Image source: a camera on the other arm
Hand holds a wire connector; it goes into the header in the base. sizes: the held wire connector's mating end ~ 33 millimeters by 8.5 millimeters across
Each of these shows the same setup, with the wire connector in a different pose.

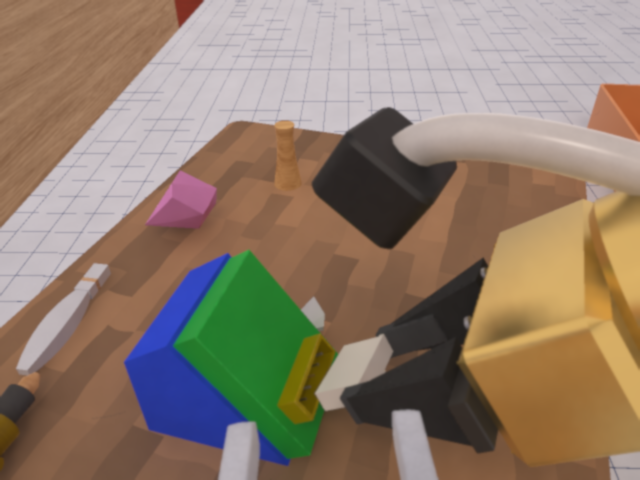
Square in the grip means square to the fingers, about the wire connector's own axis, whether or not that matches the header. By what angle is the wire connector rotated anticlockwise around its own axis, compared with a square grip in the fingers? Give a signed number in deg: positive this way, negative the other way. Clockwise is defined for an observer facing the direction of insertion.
0

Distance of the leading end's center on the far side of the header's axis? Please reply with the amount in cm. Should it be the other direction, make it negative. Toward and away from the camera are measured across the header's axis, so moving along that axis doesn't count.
0.53

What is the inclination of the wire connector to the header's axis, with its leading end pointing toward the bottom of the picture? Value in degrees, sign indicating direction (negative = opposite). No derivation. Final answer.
-1

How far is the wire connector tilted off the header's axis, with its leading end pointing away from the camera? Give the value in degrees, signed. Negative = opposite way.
-2

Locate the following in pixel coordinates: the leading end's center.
[334, 376]

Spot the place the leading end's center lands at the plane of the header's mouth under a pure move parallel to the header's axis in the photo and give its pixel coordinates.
[325, 378]

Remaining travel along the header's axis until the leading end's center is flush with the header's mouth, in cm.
0.47 cm

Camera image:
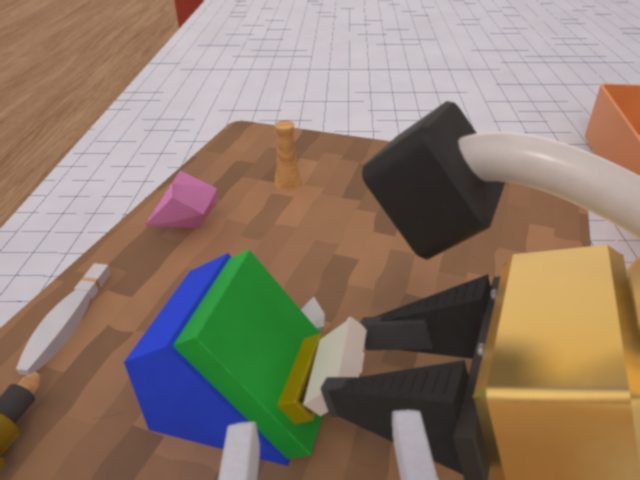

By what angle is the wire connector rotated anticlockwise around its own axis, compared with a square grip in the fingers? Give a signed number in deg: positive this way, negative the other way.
16

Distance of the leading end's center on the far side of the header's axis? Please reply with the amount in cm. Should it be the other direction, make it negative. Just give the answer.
-0.38

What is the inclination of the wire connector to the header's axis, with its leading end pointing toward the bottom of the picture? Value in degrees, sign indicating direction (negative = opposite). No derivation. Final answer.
13

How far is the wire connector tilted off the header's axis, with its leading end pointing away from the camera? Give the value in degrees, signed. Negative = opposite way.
8

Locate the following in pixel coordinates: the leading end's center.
[319, 376]

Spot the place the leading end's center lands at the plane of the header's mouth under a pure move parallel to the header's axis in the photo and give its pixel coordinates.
[312, 378]

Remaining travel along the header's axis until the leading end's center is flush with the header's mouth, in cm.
0.40 cm

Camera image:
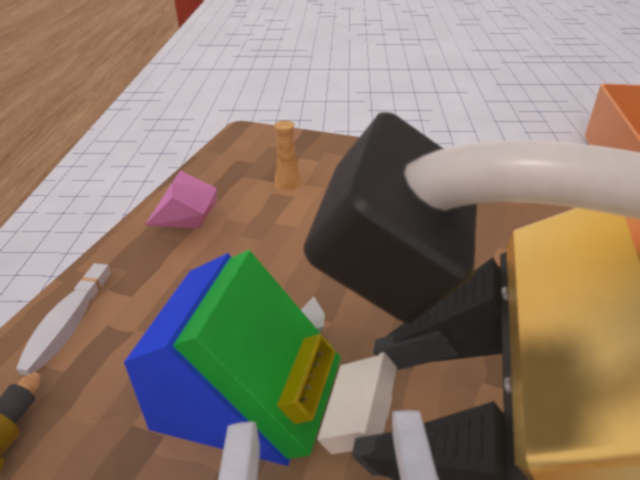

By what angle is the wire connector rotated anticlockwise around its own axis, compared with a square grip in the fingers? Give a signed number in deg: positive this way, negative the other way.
-3

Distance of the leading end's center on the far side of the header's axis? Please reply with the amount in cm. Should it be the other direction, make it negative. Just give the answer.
-1.54

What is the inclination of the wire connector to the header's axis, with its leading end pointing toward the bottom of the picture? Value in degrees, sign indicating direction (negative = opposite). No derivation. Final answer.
0

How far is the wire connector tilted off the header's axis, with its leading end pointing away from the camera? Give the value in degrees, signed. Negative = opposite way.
0

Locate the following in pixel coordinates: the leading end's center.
[335, 407]

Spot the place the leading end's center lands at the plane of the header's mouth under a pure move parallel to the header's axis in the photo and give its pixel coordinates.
[301, 414]

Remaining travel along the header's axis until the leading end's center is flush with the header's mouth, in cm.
1.67 cm

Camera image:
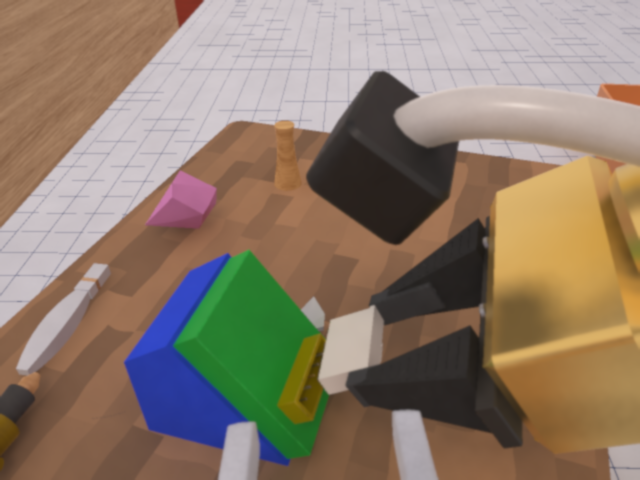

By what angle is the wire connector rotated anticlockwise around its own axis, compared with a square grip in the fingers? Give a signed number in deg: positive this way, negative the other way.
-1

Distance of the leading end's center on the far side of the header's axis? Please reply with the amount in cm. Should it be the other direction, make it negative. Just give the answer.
-0.51

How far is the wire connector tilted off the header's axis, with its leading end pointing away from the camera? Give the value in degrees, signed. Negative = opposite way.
-11

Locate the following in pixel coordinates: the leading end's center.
[329, 355]

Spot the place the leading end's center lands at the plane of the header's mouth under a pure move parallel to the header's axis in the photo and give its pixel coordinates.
[306, 361]

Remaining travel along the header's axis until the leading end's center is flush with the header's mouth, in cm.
1.22 cm
